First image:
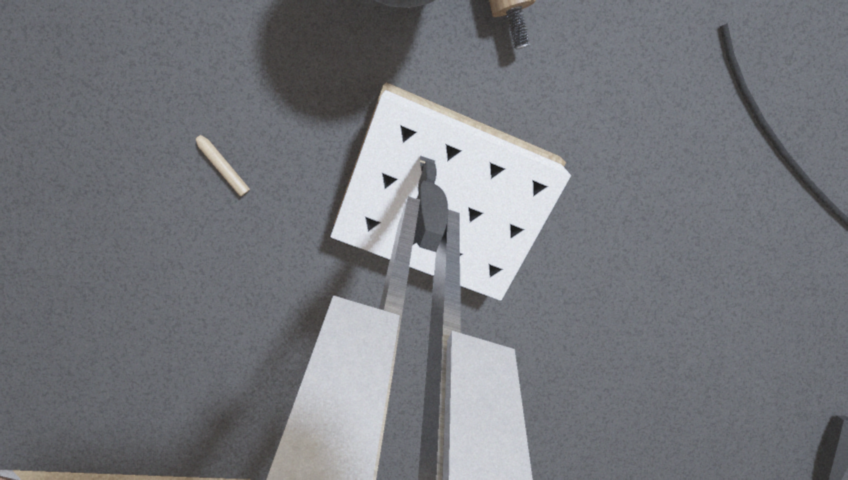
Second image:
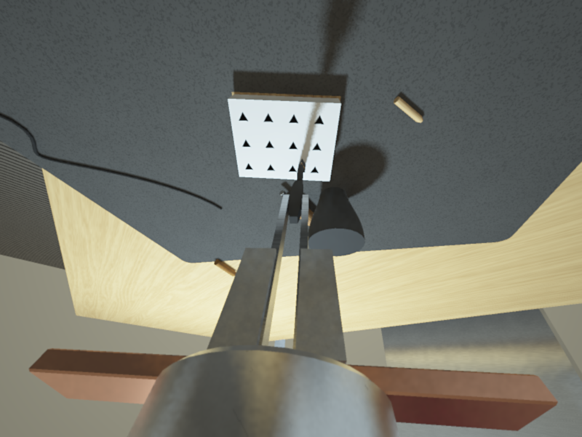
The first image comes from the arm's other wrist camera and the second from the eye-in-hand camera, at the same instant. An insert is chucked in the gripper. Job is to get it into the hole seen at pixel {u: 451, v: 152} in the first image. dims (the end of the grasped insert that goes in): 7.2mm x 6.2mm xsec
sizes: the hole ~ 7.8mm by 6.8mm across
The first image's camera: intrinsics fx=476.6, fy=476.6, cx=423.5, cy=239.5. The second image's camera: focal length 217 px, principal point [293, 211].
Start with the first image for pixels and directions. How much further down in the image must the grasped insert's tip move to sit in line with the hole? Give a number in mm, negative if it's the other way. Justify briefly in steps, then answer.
Tip at [426, 161], hole at [451, 152]
Gap along the axis ≈ 0.3 mm
Pushed straight in, it lands at [426, 161]
Its miss has a component of 9.6 px down in the image
Scale that way ≈ 2.22 px/mm
Offset = 9.6 / 2.22 = 4.3 mm
Answer: -4.3
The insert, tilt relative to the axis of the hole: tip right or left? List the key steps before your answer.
Tip at [426, 161]
50 mm back along its center line: [428, 201]
If it were straight, that would be at [423, 199]
The difference has a component of 5.1 px right
At about 2.87 px/mm, that's 5.1 / 2.87 = 1.8 mm
Its rear end leans asin(1.8 / 50) = 2° that way, so its tip points left
Answer: Left
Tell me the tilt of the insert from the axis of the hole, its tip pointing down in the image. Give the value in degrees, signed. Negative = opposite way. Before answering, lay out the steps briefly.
Tip at [426, 161]
50 mm back along its center line: [428, 201]
If it were straight, that would be at [423, 199]
The difference has a component of 1.8 px down in the image
At about 2.71 px/mm, that's 1.8 / 2.71 = 0.7 mm
Its rear end leans asin(0.7 / 50) = 1° that way, so its tip points up in the image
Answer: -1
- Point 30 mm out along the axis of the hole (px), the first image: [454, 171]
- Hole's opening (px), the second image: [292, 169]
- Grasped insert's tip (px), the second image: [302, 162]
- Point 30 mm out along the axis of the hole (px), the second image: [290, 186]
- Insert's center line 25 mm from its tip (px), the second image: [300, 175]
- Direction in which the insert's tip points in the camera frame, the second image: [0.10, -0.62, 0.78]
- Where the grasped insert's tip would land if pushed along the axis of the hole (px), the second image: [302, 162]
